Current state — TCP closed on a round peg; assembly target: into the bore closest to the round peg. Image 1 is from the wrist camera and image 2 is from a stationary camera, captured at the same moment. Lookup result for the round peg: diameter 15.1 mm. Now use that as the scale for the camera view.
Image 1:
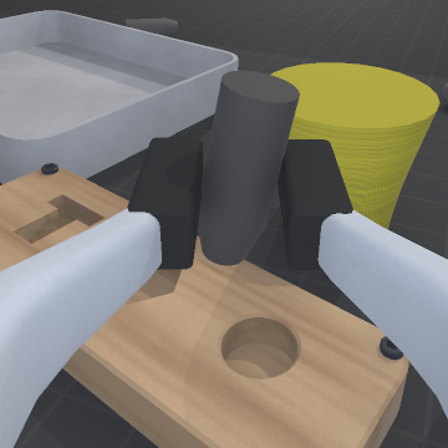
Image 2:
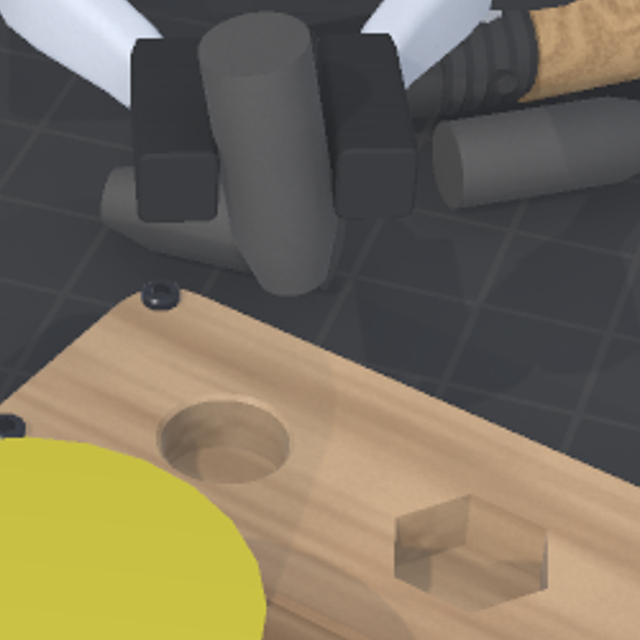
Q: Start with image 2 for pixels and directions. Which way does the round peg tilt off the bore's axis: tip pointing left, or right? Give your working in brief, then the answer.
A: Tip at (293, 274)
30 mm back along its center line: (263, 102)
If it were straight, that would be at (303, 98)
The difference has a component of 39.3 px left
At about 7.41 px/mm, that's 39.3 / 7.41 = 5.3 mm
Its back end leans asin(5.3 / 30) = 10° that way, so its tip points right
Answer: right
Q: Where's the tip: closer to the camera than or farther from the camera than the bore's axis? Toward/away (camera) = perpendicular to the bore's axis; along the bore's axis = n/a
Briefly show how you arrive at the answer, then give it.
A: Image 2: tip at (293, 274), bore at (225, 438)
Image 1: tip at (223, 250), bore at (259, 343)
Let g be the gap along the axis, d the offset away from image 2's camera, and s the offset to the right in image 2
s ≈ 8.7 mm
In image 2 it looks 23.7 mm out along the axis: 0.76 g + 0.65 d - 0.01 s = 23.7
In image 1 it looks 18.9 mm out along the axis: 0.68 g - 0.74 d + 0.03 s = 18.9
Solving: g = 29.6 mm, d = 2.0 mm
Answer: farther
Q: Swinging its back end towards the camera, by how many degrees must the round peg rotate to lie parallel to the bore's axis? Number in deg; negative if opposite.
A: -1
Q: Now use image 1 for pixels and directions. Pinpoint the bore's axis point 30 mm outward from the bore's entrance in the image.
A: (263, 246)
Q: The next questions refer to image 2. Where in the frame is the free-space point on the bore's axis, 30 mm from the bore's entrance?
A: (231, 278)
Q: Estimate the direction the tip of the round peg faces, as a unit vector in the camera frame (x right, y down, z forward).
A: [0.19, 0.75, 0.63]
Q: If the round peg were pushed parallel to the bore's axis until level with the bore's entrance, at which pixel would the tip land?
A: (284, 432)
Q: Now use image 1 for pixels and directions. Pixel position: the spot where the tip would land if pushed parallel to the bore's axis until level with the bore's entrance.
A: (223, 347)
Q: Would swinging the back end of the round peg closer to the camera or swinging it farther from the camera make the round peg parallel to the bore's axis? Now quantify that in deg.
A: 0°
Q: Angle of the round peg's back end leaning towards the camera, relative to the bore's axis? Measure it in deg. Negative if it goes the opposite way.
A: 0
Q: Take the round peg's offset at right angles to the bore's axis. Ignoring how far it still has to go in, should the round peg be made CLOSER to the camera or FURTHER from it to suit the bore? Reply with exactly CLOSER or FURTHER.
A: FURTHER
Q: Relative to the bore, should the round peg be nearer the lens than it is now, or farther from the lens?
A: Farther
